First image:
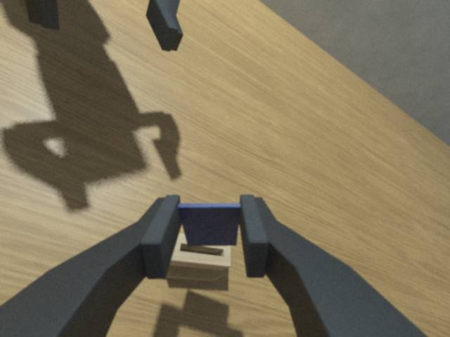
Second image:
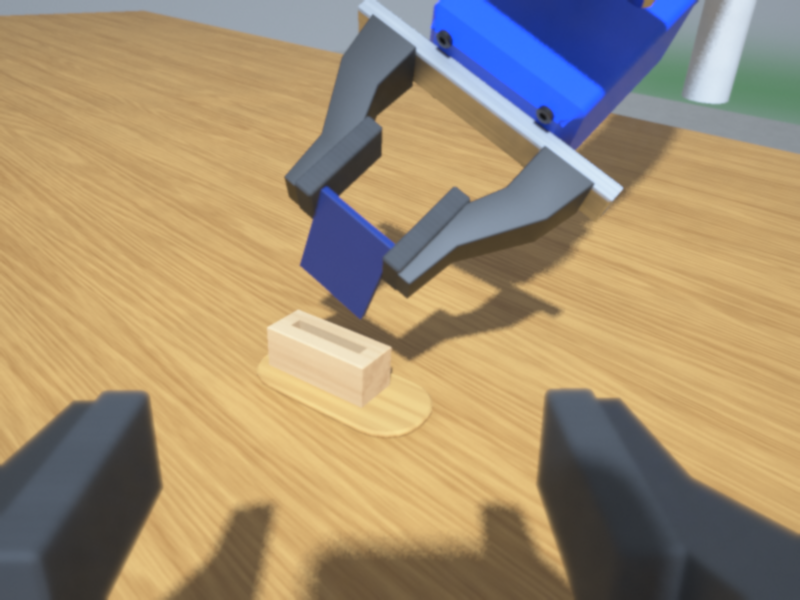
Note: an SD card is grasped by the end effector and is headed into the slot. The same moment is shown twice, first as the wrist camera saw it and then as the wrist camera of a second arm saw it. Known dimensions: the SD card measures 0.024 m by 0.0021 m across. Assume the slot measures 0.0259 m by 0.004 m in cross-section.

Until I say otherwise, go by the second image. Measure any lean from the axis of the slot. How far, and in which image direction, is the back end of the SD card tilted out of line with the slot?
12° to the right

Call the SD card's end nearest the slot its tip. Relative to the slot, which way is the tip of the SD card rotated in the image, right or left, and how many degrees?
Left, 12 degrees

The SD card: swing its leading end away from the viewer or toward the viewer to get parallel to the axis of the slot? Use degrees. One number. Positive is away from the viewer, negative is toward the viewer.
-26

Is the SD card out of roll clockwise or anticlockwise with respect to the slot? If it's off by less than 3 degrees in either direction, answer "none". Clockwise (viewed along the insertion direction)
none

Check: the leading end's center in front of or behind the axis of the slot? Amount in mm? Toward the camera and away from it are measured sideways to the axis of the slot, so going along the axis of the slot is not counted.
in front, 0.5 mm
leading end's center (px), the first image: (212, 244)
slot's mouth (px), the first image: (202, 250)
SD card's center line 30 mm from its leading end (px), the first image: (209, 208)
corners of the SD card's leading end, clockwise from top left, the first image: (188, 242), (236, 241), (236, 246), (187, 246)
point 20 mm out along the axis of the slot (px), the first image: (218, 241)
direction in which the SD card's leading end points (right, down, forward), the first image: [-0.01, 0.73, 0.68]
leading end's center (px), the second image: (331, 290)
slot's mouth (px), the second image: (328, 336)
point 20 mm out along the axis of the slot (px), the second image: (327, 276)
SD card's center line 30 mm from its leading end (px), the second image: (356, 222)
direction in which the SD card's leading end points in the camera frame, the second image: [-0.29, 0.56, 0.78]
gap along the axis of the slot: 15.5 mm
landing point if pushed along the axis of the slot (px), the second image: (331, 337)
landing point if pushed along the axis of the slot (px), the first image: (200, 250)
